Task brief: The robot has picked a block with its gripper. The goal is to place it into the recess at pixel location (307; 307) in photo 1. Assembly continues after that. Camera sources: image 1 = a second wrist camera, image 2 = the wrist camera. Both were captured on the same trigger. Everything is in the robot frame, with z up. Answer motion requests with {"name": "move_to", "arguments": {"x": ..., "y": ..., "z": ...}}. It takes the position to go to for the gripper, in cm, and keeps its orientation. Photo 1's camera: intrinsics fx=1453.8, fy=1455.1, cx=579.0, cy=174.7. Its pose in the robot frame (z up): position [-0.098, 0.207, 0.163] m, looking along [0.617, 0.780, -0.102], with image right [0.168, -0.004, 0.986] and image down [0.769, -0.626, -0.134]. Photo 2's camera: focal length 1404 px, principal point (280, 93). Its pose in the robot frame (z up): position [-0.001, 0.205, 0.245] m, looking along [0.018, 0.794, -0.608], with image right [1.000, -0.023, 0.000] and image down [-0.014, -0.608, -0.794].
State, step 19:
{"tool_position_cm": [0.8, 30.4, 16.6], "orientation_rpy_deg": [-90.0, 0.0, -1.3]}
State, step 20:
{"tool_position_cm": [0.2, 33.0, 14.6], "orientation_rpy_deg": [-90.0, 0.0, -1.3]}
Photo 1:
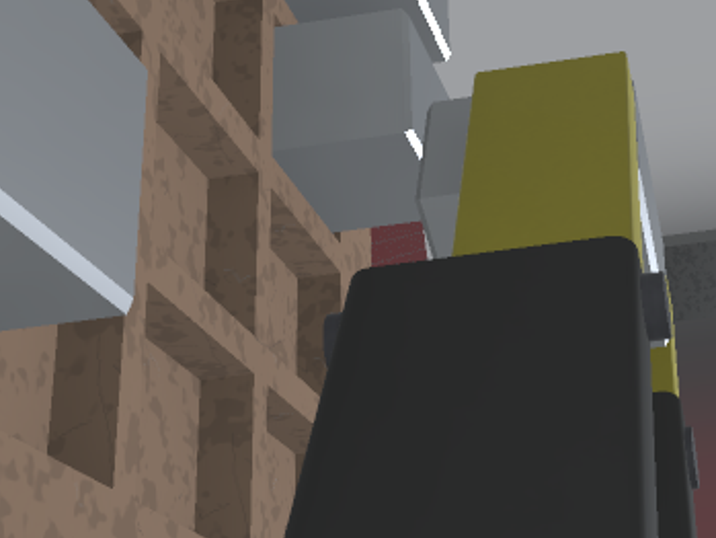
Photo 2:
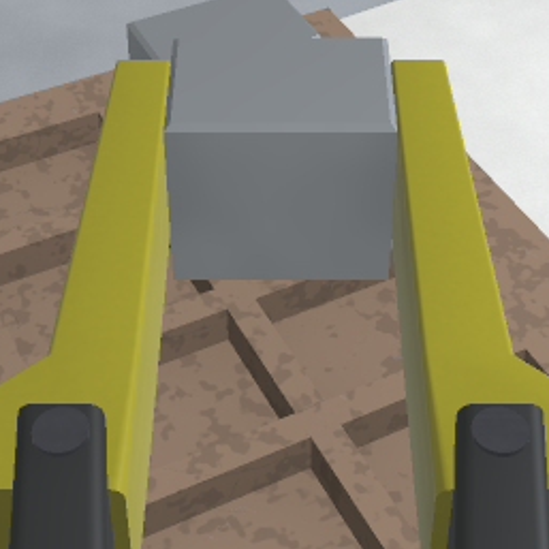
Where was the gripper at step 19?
[0.8, 30.4, 16.6]

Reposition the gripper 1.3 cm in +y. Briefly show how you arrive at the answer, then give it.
Now at [0.2, 33.0, 14.6]
Move by [0.0, 1.3, 0.0]
x: 0.2 + 0.0 = 0.2
y: 33.0 + 1.3 = 34.3
z: 14.6 + 0.0 = 14.6
Answer: {"name": "move_to", "arguments": {"x": 0.2, "y": 34.3, "z": 14.6}}

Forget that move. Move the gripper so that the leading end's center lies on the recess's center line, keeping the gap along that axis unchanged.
{"name": "move_to", "arguments": {"x": 1.5, "y": 33.6, "z": 14.6}}
